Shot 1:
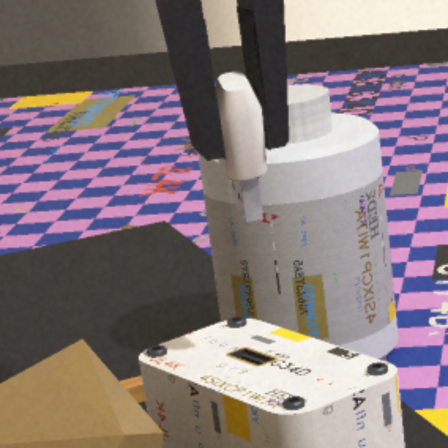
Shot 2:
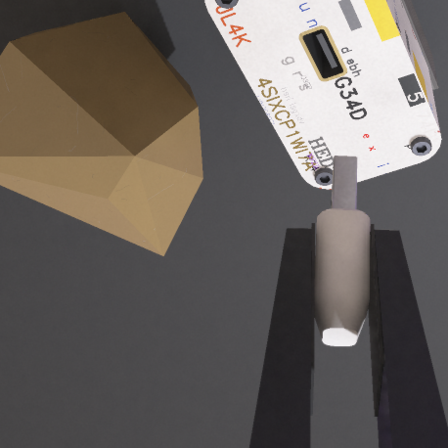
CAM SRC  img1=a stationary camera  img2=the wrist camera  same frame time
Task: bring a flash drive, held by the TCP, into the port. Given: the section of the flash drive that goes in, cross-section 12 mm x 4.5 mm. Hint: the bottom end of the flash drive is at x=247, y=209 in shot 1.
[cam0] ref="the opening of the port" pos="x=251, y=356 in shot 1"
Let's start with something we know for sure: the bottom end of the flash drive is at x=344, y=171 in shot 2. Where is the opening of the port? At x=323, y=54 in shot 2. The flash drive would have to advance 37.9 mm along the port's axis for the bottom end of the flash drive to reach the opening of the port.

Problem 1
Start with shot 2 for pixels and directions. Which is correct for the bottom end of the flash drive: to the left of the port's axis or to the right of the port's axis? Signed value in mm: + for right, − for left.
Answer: 3
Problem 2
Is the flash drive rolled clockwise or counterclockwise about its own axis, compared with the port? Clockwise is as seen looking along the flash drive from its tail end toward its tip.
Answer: clockwise
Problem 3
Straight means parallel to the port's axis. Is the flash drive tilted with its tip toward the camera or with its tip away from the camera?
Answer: It's tilted 17° with its tip toward the camera.
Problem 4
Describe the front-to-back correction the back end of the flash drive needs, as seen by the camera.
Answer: Leaning toward the camera
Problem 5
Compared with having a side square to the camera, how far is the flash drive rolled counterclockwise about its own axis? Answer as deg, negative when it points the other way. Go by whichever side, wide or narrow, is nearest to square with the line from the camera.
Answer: -2
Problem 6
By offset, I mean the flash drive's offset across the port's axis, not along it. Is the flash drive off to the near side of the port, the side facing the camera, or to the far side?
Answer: far
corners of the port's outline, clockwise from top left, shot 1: x=227, y=354, x=244, y=348, x=275, y=359, x=258, y=365
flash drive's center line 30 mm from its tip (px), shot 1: x=235, y=98
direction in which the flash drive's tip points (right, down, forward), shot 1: [0.06, 0.78, 0.62]
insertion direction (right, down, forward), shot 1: [0.10, 0.92, 0.37]
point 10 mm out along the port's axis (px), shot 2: x=324, y=80
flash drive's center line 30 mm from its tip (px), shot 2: x=340, y=314
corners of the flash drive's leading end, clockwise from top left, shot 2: x=333, y=154, x=357, y=155, x=354, y=187, x=331, y=186
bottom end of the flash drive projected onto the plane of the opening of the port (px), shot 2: x=338, y=61
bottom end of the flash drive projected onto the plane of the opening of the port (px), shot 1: x=266, y=356
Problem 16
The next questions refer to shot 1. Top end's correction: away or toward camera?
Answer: away
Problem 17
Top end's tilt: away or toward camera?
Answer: toward
